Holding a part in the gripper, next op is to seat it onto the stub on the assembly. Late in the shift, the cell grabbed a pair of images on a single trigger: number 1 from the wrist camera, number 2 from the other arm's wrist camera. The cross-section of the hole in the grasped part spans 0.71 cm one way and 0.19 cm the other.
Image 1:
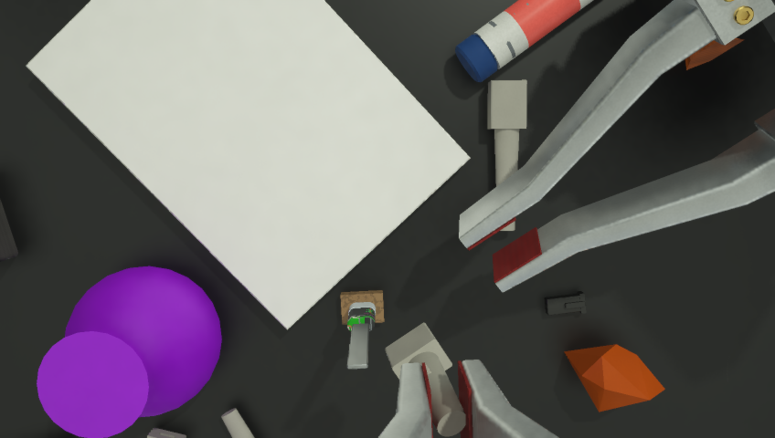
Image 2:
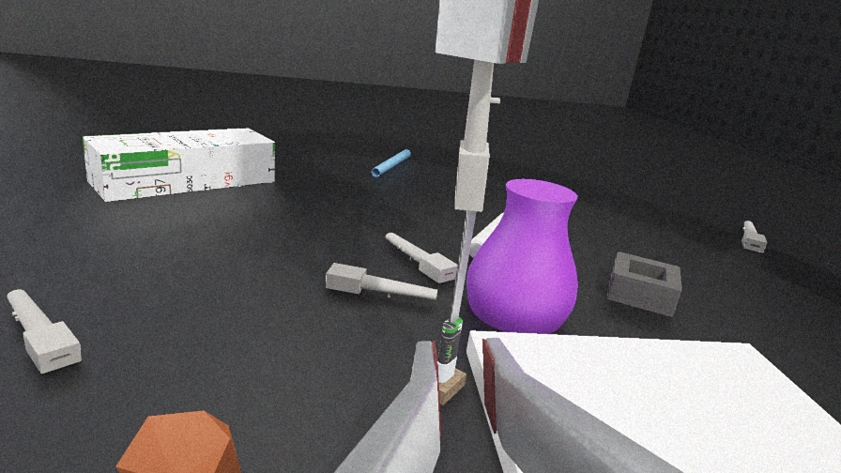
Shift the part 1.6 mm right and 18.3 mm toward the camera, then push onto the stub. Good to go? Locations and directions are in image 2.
Not yet. That move goes the wrong way. Swing the part's back end 3° right and 5° away from the camera, pivoting on its leading end. Turn it 30° clockwise, as seen from its back end. Shift the part 1.6 mm right and 18.3 mm away from the camera. Then push it straight on.

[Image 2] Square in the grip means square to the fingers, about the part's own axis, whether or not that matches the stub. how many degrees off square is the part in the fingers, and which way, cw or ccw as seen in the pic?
30° ccw

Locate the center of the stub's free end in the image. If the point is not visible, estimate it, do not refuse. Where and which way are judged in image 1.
[357, 367]

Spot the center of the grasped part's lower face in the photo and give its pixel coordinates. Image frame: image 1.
[412, 347]

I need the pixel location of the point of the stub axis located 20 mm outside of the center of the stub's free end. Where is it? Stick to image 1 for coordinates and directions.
[355, 388]

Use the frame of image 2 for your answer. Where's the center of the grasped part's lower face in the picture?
[468, 202]

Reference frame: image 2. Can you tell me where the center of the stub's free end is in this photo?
[473, 200]

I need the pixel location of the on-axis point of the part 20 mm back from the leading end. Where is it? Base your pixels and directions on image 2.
[474, 145]

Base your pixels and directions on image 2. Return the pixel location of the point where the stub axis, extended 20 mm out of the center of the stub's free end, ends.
[482, 147]

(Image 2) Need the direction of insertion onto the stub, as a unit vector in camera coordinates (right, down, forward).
[-0.12, 0.92, 0.38]

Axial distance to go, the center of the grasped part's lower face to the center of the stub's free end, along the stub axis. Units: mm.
5.2 mm

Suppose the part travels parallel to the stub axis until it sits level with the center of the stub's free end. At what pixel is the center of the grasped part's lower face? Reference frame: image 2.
[466, 216]

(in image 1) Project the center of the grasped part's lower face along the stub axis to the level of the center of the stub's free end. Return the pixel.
[411, 342]
